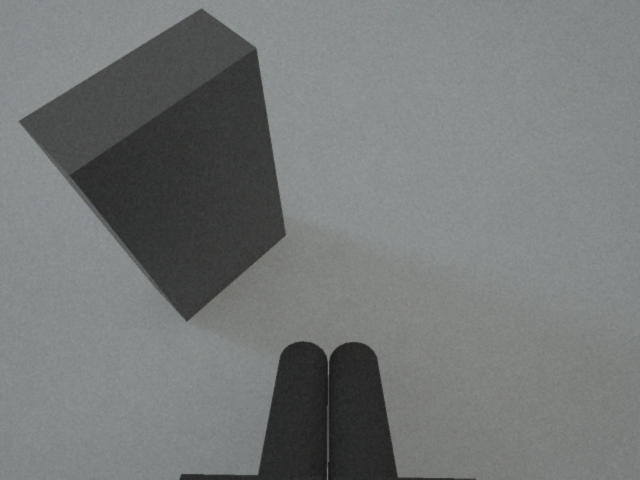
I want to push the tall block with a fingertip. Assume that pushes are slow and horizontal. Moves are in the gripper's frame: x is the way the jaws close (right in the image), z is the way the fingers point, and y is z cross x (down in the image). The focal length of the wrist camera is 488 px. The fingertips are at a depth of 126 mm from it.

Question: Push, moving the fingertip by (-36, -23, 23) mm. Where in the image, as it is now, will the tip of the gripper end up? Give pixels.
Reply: (204, 260)

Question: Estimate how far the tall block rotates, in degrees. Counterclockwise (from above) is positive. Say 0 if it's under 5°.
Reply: -41

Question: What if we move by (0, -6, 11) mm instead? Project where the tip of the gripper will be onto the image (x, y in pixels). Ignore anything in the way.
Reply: (328, 333)

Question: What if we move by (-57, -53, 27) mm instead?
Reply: (126, 154)
